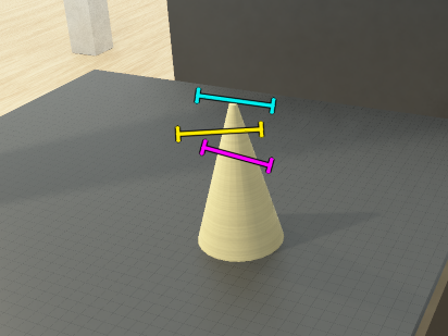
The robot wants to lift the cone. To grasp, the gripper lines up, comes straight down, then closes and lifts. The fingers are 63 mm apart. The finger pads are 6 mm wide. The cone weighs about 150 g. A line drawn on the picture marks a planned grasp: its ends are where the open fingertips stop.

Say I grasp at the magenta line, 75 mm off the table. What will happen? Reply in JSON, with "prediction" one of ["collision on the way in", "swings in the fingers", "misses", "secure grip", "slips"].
{"prediction": "secure grip"}
